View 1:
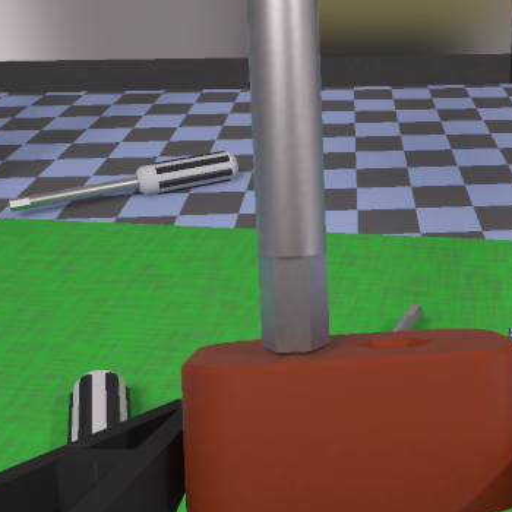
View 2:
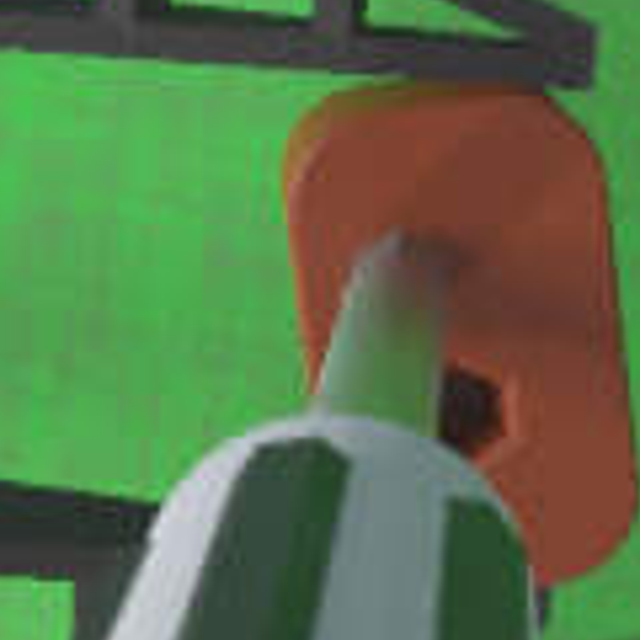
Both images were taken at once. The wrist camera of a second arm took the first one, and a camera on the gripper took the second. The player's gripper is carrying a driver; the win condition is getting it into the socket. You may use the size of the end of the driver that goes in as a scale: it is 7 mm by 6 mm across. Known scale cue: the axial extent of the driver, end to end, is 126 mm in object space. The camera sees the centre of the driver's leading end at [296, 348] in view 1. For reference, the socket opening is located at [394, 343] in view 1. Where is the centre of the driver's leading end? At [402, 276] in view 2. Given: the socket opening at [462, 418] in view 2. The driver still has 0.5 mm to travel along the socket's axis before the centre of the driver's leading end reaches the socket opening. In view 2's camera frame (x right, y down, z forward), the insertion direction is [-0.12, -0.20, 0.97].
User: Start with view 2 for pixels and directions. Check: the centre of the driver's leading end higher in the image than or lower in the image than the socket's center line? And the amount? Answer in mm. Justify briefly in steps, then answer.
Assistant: Tip at [402, 276], socket at [462, 418]
Gap along the axis ≈ 0.5 mm
Pushed straight in, it lands at [402, 274]
Its miss has a component of 145.4 px toward the top of the picture
Scale that way ≈ 14.08 px/mm
Offset = 145.4 / 14.08 = 10.3 mm
So: 10.3 mm higher
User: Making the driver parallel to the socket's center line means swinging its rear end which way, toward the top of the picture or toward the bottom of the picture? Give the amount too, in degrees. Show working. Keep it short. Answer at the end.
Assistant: Tip at [402, 276]
50 mm back along its center line: [362, 475]
If it were straight, that would be at [478, 463]
The difference has a component of 10.6 px toward the bottom of the picture
At about 19.1 px/mm, that's 10.6 / 19.1 = 0.6 mm
Its rear end leans asin(0.6 / 50) = 1° that way, so its tip points toward the top of the picture
So: 1° up
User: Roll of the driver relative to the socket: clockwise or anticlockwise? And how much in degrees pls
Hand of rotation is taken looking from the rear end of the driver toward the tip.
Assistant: 6° clockwise
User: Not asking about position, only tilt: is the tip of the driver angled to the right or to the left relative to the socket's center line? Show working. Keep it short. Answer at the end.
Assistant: Tip at [402, 276]
50 mm back along its center line: [362, 475]
If it were straight, that would be at [478, 463]
The difference has a component of 115.2 px to the left
At about 19.7 px/mm, that's 115.2 / 19.7 = 5.8 mm
Its rear end leans asin(5.8 / 50) = 7° that way, so its tip points to the right
So: right
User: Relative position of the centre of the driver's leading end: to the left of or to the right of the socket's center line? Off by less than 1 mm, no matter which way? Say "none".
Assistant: left
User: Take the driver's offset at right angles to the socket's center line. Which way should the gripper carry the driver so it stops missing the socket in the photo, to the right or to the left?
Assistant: It should carry it to the right.
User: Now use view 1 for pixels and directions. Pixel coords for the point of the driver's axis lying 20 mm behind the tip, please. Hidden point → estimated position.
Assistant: [288, 153]
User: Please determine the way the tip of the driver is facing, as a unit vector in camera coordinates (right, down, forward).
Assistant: [0.02, 0.99, 0.11]
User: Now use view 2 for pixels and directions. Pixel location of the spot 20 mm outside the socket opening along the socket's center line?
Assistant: [493, 495]
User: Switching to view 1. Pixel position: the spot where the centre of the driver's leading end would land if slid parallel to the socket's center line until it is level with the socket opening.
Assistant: [296, 353]
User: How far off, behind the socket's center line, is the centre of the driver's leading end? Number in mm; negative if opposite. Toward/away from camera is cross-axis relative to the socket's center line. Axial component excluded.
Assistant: -3.8
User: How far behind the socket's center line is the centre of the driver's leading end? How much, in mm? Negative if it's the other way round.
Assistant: -3.8
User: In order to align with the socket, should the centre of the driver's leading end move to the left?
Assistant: no
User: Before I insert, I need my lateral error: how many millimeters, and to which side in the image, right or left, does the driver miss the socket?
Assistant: 10.5 mm, left
